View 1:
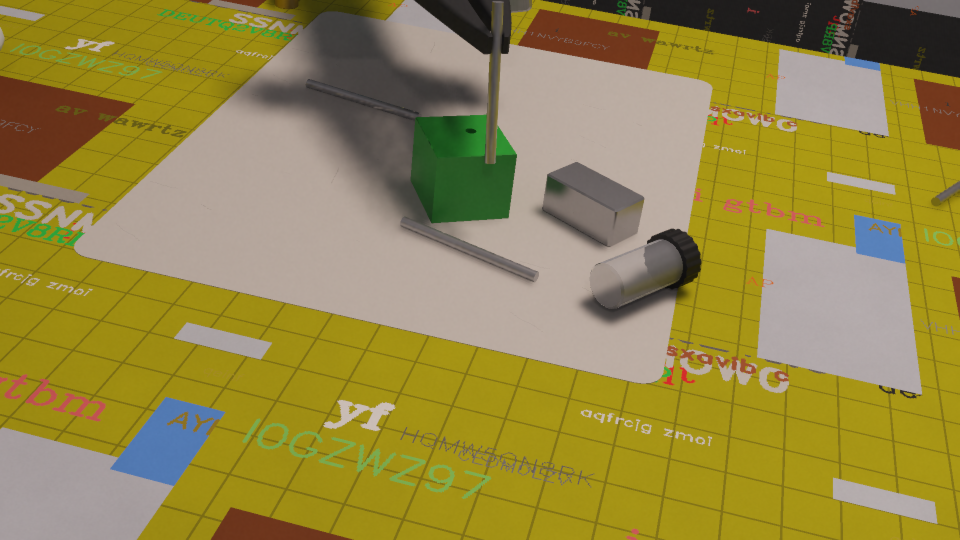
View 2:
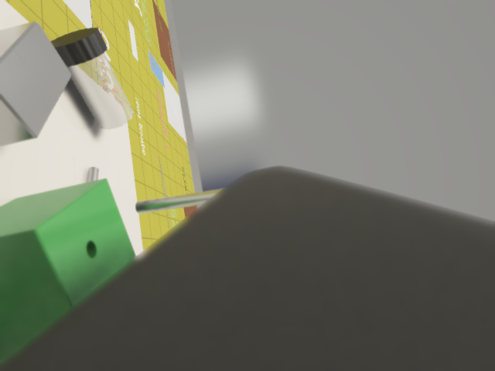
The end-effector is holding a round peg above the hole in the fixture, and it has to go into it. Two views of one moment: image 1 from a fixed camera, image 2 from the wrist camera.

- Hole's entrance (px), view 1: x=470, y=130
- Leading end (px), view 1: x=489, y=162
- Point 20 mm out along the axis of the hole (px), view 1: x=474, y=92
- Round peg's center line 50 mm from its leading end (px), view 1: x=495, y=52
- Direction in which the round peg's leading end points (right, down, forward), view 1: [-0.05, 0.92, 0.39]
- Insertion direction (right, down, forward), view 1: [-0.10, 0.83, 0.54]
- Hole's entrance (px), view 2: x=91, y=249
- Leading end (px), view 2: x=138, y=207
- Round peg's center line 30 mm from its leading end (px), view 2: x=207, y=197
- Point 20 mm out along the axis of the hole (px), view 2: x=155, y=236
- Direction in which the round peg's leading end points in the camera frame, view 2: [-0.96, 0.15, 0.24]
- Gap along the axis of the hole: 2 mm
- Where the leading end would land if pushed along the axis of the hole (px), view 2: x=133, y=208
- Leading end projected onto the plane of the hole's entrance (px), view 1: x=489, y=167

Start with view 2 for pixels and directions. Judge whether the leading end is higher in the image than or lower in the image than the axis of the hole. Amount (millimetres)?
Higher, 11 mm

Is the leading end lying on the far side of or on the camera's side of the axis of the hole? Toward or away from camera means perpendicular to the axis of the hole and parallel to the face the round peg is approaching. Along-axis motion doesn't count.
Far side

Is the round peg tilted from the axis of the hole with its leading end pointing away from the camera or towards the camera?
Away

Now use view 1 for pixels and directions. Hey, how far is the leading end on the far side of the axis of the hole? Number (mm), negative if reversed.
-35

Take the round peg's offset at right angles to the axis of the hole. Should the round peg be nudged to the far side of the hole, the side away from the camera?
Yes

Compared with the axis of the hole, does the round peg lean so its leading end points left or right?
Right
